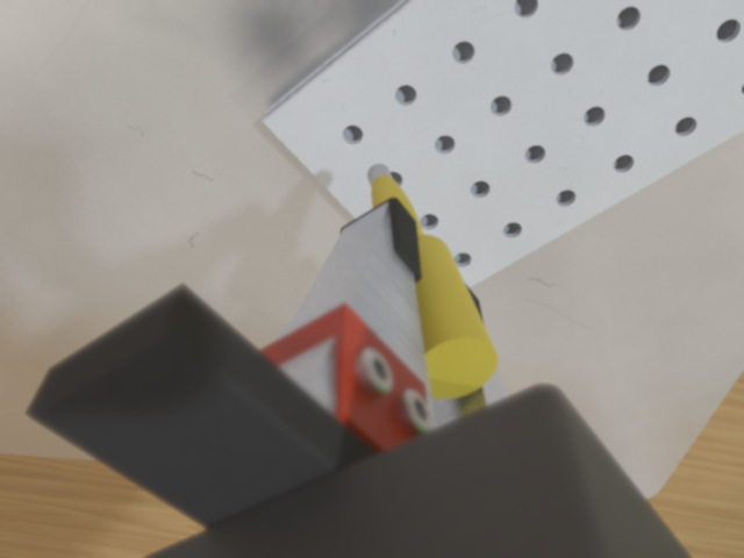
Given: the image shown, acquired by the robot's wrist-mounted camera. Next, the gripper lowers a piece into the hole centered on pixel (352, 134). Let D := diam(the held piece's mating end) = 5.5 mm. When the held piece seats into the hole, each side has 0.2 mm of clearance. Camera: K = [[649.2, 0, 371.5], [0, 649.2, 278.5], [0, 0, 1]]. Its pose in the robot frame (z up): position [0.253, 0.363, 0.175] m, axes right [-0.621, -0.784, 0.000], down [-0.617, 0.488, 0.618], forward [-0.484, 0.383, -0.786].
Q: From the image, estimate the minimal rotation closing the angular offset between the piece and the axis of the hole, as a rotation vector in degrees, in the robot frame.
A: [-8, 7, 0]

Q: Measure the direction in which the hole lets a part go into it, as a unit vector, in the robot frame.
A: [0.00, 0.00, -1.00]

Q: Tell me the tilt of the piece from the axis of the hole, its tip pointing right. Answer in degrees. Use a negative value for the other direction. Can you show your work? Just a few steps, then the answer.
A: Tip at (377, 173)
50 mm back along its center line: (432, 309)
If it were straight, that would be at (379, 309)
The difference has a component of 52.4 px right
At about 5.55 px/mm, that's 52.4 / 5.55 = 9.4 mm
Its tail end leans asin(9.4 / 50) = 11° that way, so its tip points left
Answer: -11

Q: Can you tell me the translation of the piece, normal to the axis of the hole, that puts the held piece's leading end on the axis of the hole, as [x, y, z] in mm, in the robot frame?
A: [1.1, 7.8, 0.0]

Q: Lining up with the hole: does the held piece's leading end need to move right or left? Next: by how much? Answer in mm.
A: left, 6.7 mm

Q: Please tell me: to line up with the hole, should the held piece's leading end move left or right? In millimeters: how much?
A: left, 6.7 mm

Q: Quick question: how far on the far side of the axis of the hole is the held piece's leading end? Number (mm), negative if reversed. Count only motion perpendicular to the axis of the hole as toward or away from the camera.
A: -4.2

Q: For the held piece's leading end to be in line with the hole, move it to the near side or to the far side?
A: far side

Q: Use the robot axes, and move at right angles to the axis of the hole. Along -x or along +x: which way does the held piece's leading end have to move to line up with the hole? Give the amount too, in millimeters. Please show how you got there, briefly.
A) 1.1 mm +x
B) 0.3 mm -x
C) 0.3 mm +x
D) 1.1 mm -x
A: Move right ≈ -6.7 mm, along [-0.64, -0.77, 0.00]
Move to the far side ≈ 4.2 mm, along [-0.77, 0.64, 0.00]
x: -6.7 × -0.64 + 4.2 × -0.77 = 1.1 mm
Answer: A

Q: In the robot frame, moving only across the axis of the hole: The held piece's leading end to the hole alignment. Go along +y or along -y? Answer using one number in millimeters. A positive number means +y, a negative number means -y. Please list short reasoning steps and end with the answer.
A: Move right ≈ -6.7 mm, along [-0.64, -0.77, 0.00]
Move to the far side ≈ 4.2 mm, along [-0.77, 0.64, 0.00]
y: -6.7 × -0.77 + 4.2 × 0.64 = 7.8 mm
Answer: 7.8
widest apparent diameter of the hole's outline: 21 px
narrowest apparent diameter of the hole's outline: 19 px
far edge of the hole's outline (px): (352, 144)
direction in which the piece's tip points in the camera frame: [-0.19, -0.62, 0.76]
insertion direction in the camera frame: [0.00, -0.62, 0.79]
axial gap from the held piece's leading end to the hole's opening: 29.1 mm
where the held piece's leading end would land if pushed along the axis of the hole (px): (377, 121)
